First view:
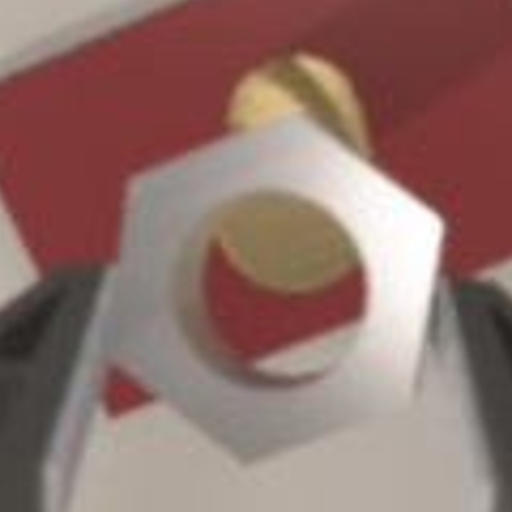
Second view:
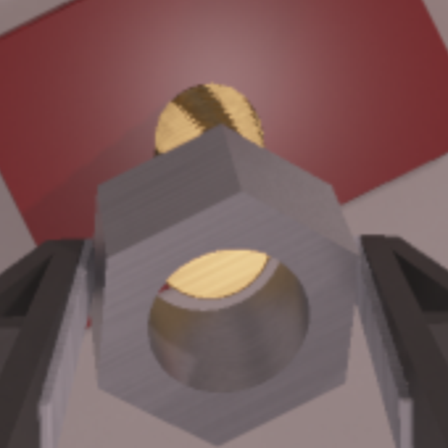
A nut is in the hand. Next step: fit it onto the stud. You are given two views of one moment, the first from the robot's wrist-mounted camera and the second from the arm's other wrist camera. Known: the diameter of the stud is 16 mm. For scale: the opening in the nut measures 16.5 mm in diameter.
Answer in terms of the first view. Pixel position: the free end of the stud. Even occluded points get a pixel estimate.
[295, 214]

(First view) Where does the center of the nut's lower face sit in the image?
[291, 283]

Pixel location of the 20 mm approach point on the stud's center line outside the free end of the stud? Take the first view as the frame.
[295, 275]

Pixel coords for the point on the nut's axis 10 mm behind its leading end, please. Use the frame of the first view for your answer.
[275, 288]

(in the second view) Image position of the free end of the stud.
[209, 236]

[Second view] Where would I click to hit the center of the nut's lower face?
[209, 244]

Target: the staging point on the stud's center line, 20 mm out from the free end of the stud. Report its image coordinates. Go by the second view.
[208, 302]

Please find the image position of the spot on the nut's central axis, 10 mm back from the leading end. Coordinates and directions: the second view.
[223, 300]

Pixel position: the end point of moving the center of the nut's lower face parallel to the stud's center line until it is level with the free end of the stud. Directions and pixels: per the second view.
[210, 209]

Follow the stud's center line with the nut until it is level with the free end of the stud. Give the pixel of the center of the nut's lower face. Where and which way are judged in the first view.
[292, 246]

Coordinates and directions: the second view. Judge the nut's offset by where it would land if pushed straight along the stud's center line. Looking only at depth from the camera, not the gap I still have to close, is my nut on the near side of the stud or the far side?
It's on the near side.

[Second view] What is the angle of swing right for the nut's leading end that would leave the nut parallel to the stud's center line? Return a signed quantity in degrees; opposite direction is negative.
8

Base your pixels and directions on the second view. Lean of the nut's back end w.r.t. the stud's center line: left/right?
Right

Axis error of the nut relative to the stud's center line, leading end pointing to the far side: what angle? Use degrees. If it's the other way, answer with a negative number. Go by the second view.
-14

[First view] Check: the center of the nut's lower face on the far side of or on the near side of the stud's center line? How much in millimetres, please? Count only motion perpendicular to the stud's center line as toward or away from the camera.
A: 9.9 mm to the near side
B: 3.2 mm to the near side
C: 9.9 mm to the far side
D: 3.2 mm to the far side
D
